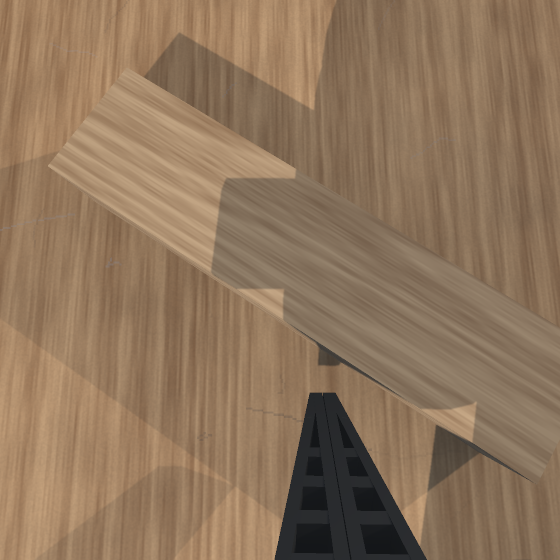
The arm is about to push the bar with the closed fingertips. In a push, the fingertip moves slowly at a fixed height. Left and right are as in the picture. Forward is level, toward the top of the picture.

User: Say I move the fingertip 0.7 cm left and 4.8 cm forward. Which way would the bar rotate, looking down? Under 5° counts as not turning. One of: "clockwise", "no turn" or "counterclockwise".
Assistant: no turn

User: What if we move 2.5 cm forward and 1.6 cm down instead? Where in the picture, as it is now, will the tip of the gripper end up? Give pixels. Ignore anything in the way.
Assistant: (314, 323)

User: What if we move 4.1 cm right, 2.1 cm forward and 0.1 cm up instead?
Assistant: (475, 335)

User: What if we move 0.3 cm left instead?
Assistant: (309, 418)
